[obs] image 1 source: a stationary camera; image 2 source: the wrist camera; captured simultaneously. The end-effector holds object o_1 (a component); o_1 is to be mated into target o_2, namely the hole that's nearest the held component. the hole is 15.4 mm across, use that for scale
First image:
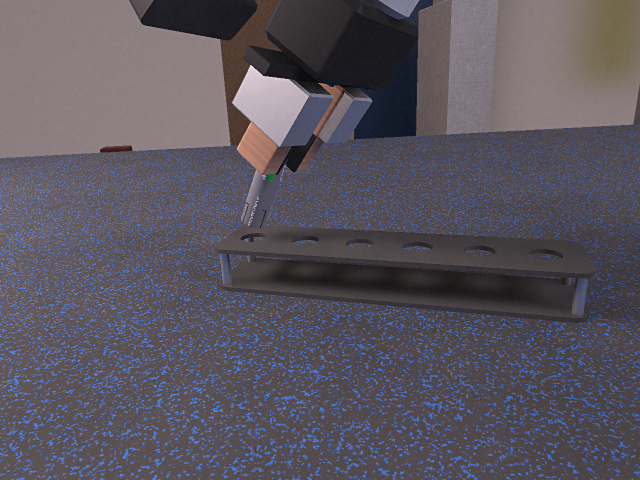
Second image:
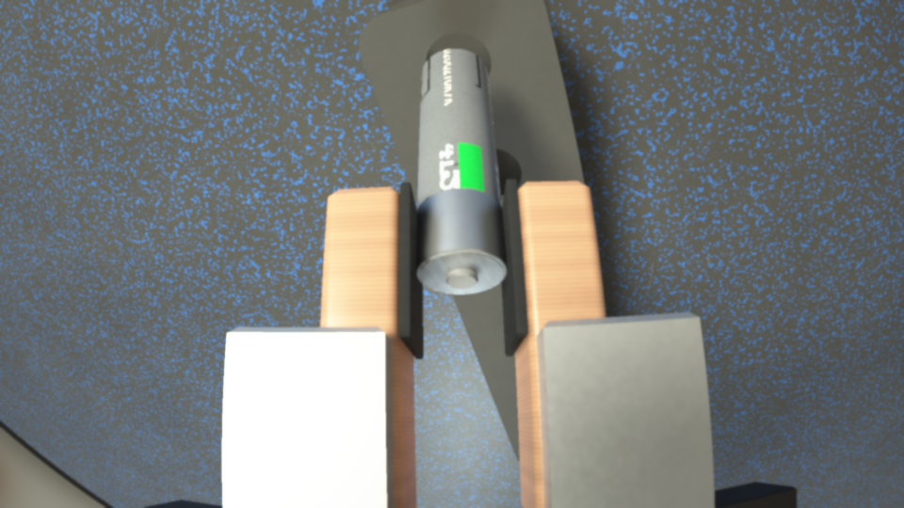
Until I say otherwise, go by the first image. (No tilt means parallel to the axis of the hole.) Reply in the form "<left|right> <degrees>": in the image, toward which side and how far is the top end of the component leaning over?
right 21

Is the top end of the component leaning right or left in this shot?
Right.

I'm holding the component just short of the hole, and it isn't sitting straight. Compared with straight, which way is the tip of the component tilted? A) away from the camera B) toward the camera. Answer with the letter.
A

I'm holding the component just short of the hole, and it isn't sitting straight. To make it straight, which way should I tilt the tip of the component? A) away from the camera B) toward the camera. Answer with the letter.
B
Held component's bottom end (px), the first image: (252, 222)
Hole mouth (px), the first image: (254, 237)
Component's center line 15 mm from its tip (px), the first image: (260, 198)
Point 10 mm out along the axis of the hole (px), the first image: (252, 220)
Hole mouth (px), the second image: (458, 64)
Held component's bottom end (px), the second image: (454, 74)
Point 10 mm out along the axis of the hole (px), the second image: (454, 75)
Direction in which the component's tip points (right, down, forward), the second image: [-0.02, -0.85, 0.53]
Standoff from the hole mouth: 9 mm
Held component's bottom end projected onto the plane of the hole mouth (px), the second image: (458, 64)
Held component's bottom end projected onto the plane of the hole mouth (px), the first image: (254, 237)

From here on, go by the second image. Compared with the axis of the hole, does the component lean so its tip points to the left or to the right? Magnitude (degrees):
14° left

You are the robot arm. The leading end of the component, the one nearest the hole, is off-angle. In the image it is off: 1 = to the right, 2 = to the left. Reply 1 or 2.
2
